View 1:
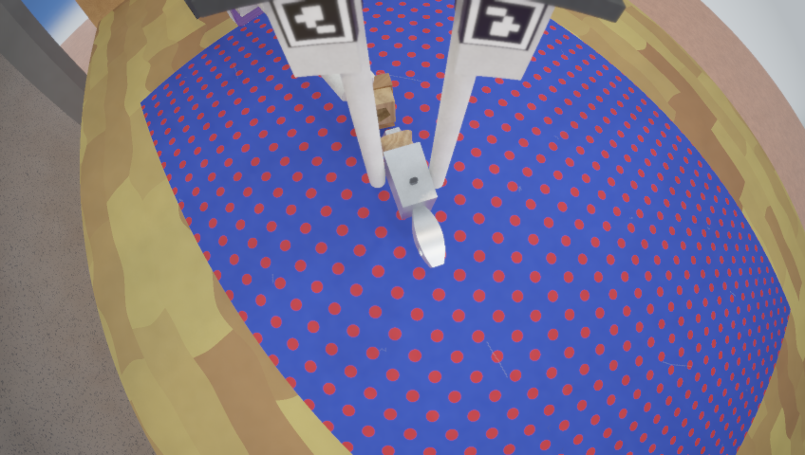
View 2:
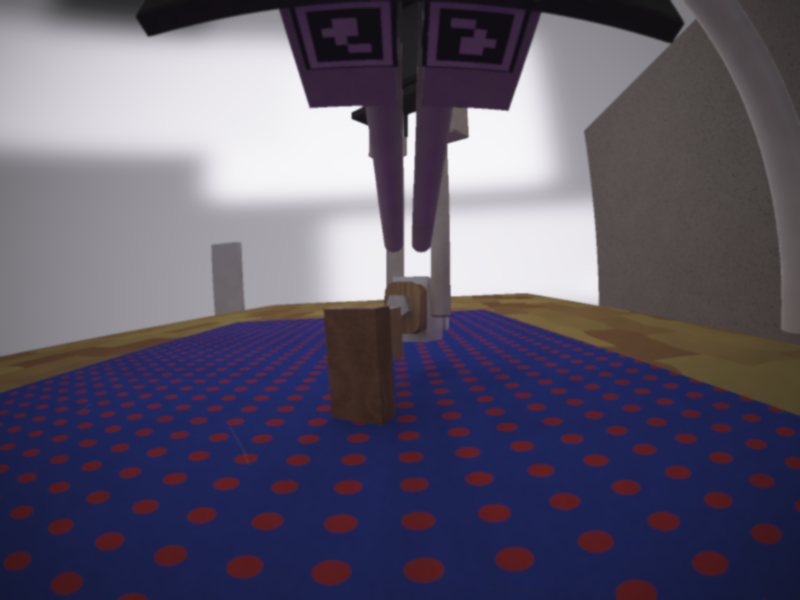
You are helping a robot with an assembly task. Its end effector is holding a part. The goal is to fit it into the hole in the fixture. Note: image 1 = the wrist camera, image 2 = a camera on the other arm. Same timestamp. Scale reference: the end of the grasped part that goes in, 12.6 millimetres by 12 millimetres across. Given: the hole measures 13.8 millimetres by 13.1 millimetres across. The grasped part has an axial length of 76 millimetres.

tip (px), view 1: [392, 133]
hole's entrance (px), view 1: [379, 115]
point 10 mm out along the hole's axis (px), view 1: [383, 127]
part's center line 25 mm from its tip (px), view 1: [405, 173]
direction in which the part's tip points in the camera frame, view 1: [-0.30, -0.94, 0.15]
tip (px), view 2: [396, 306]
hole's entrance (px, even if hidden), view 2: [381, 331]
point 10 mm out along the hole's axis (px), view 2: [392, 328]
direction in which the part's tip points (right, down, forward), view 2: [-0.39, -0.07, -0.92]
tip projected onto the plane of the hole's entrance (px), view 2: [373, 311]
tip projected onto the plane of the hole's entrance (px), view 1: [383, 105]
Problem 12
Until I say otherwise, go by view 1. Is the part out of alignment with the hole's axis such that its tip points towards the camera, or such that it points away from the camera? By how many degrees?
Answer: 8.7 degrees towards
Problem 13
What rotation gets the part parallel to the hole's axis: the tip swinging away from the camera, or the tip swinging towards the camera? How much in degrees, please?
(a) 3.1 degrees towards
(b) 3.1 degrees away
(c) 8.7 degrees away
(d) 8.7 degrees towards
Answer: c
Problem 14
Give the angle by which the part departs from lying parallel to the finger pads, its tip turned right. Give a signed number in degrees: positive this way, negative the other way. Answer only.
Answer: -18.6
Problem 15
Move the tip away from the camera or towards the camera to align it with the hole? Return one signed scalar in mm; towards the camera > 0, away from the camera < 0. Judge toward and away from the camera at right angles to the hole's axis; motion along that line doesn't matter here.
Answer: -8.3
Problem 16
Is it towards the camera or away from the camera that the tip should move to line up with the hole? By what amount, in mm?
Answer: 8.3 mm away
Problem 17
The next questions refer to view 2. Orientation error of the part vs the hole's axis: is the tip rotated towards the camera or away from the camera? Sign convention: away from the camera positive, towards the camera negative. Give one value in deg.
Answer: -5.5
